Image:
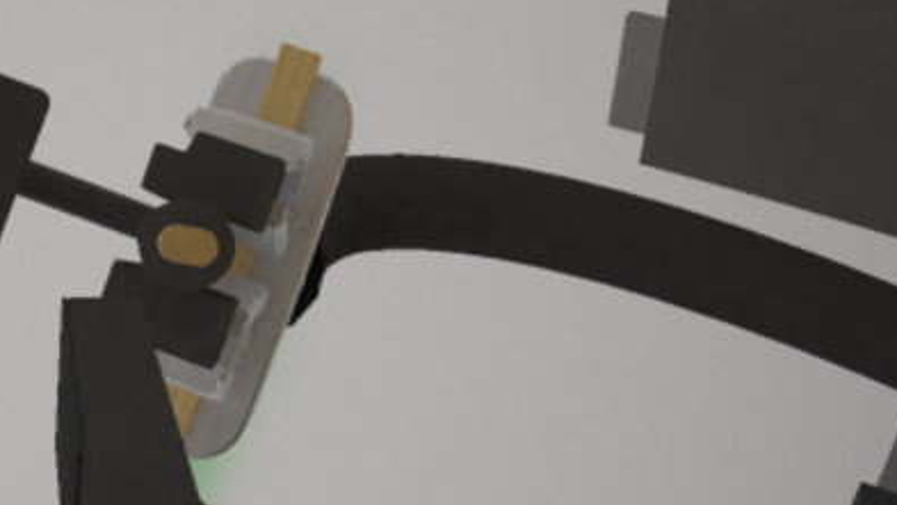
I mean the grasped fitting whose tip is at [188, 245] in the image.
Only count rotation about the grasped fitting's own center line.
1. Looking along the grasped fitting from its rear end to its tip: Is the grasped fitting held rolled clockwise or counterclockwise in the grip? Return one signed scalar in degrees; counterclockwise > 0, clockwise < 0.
-10

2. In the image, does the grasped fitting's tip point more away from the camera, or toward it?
toward
